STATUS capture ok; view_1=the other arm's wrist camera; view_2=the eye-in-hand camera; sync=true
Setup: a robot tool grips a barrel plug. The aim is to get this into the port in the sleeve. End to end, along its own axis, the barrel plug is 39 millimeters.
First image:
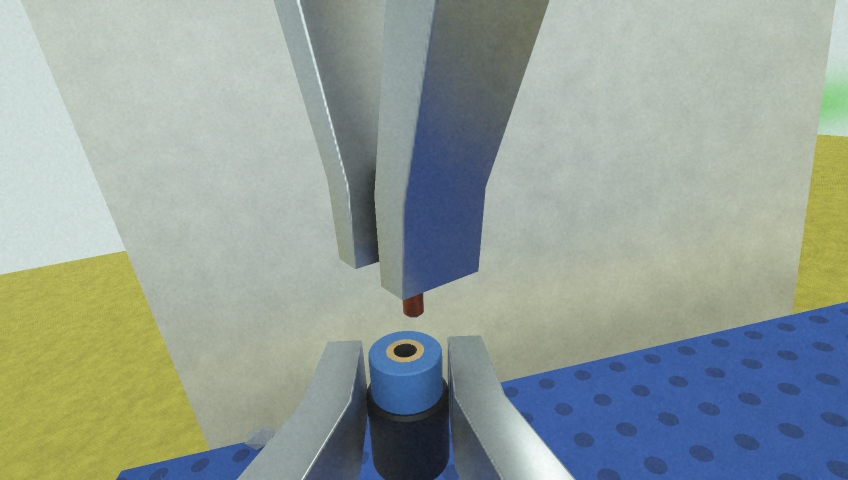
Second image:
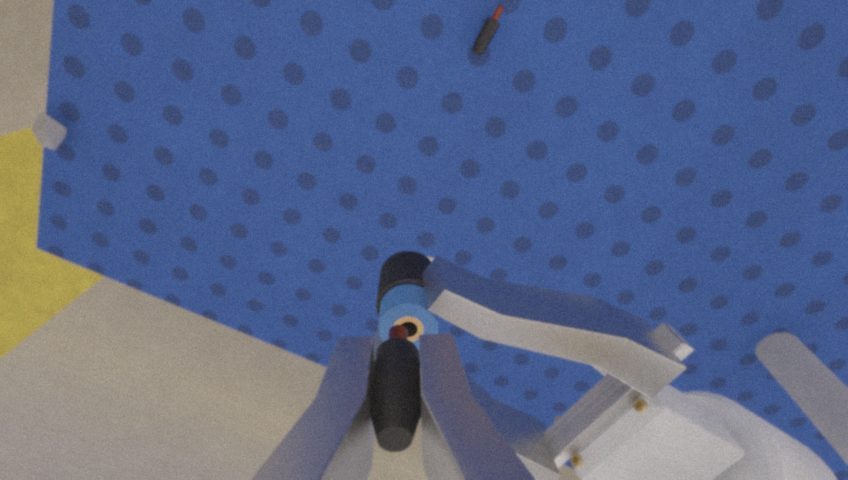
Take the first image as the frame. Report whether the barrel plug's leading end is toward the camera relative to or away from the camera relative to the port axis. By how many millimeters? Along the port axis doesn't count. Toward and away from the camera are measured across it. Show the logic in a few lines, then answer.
The first image: tip at (413, 313), port at (405, 350)
The second image: tip at (398, 330), port at (408, 329)
Let g be the gap along the axis, d the offset away from the first image's camera, and s the offset to the right in the first image
s ≈ 2.7 mm
In the first image it looks 9.1 mm out along the axis: 0.82 g + 0.58 d - 0.01 s = 9.1
In the second image it looks -3.0 mm across the axis (right is positive): -0.85 d + 0.53 s = -3.0
Solving: g = 7.4 mm, d = 5.2 mm
Answer: 5.2 mm away

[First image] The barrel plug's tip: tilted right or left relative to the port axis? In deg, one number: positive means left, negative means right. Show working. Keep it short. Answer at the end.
Tip at (413, 313)
10 mm back along its center line: (412, 279)
If it were straight, that would be at (412, 279)
The difference has a component of 0.0 px left
At about 3.93 px/mm, that's 0.0 / 3.93 = 0.0 mm
Its back end leans asin(0.0 / 10) = 0° that way
Answer: 0

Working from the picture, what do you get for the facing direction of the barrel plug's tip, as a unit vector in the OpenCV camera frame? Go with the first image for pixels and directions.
[0.03, 0.93, 0.36]

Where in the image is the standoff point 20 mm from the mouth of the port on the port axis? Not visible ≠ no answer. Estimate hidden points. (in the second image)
(408, 373)

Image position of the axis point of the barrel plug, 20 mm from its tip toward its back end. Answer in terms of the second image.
(396, 378)

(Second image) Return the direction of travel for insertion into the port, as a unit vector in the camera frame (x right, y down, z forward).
[-0.04, -0.41, 0.91]

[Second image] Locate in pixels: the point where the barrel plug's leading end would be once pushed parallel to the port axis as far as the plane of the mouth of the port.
(398, 316)

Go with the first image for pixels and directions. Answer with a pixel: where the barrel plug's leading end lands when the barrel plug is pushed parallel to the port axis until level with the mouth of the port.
(414, 338)
